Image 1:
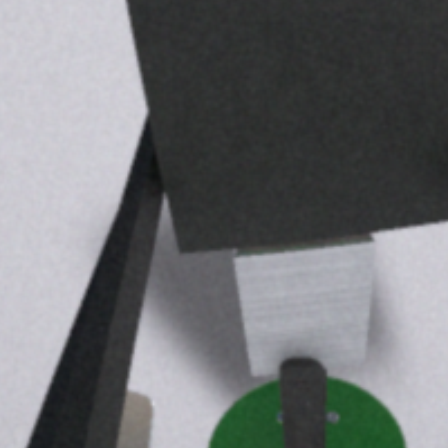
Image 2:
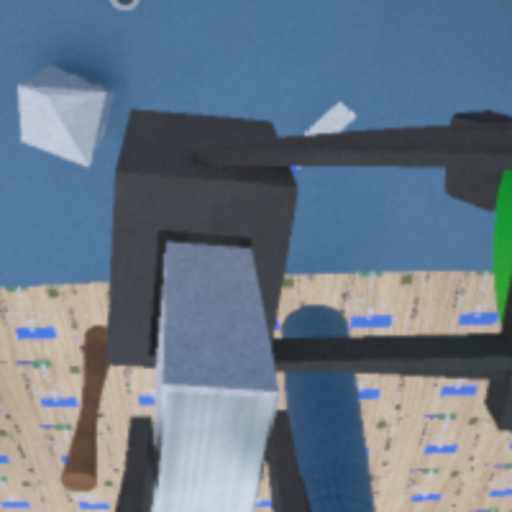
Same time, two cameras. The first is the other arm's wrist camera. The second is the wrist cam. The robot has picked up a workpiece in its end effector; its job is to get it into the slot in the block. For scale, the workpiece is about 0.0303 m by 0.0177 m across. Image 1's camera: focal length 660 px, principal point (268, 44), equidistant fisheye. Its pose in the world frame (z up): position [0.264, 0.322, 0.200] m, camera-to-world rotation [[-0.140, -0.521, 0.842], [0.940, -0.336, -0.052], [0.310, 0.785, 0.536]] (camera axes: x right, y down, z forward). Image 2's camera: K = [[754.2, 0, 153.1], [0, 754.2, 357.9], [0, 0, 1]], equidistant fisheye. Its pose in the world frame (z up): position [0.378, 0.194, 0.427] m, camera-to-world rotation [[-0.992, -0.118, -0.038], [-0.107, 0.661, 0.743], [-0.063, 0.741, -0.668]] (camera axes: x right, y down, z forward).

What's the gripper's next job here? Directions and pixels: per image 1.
Move the workpiece 0.0062 m right. Then guide it straight in.
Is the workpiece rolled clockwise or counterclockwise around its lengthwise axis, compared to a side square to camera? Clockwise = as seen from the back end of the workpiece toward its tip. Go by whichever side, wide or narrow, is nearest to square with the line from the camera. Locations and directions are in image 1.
Clockwise
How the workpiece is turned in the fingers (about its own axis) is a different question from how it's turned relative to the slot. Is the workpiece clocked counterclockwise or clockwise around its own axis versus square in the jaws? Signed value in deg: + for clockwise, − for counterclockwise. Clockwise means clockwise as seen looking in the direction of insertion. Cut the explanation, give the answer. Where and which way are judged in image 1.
8
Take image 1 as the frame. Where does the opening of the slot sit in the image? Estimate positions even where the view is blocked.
(328, 166)
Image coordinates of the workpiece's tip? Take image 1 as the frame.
(300, 218)
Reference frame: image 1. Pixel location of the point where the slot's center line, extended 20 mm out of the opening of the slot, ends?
(328, 230)
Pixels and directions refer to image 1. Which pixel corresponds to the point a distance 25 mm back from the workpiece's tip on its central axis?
(302, 286)
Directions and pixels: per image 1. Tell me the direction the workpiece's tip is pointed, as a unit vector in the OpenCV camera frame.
[-0.06, -0.85, -0.53]
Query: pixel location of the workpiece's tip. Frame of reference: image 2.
(201, 306)
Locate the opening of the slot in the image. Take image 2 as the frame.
(198, 299)
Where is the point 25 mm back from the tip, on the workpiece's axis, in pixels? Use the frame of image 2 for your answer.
(205, 370)
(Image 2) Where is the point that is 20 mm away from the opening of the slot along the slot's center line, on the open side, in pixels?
(199, 343)
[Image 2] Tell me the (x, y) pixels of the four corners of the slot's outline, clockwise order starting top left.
(158, 229), (252, 237), (234, 362), (148, 355)
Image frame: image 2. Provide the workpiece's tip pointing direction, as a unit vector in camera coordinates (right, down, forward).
[0.03, -0.55, 0.84]
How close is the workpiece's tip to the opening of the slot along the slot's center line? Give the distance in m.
0.0148 m
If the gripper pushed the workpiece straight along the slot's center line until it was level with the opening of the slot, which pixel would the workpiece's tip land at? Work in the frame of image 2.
(200, 276)
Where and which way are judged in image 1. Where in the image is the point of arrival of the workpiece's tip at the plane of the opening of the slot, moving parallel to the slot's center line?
(298, 169)
